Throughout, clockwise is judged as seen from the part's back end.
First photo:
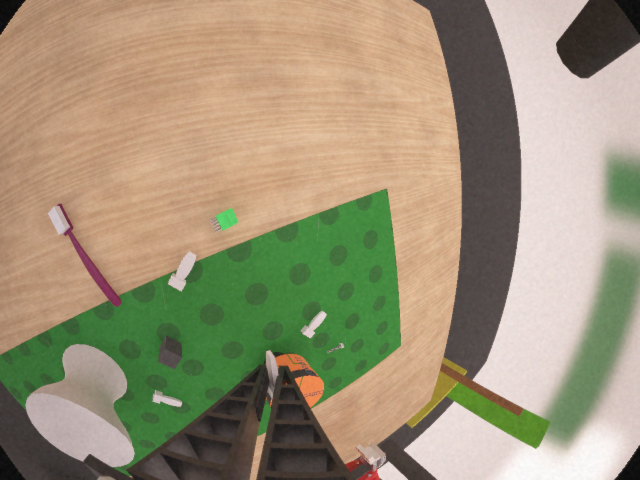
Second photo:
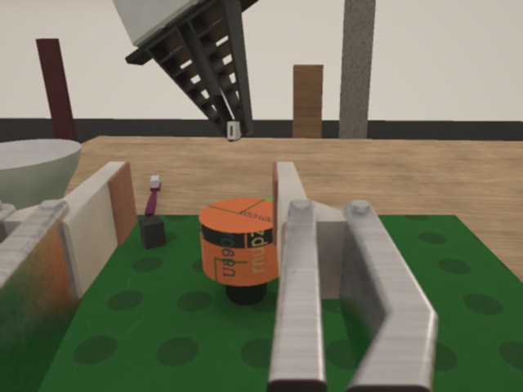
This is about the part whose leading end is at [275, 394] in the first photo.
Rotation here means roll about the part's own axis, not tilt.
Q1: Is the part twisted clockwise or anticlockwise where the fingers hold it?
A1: Anticlockwise
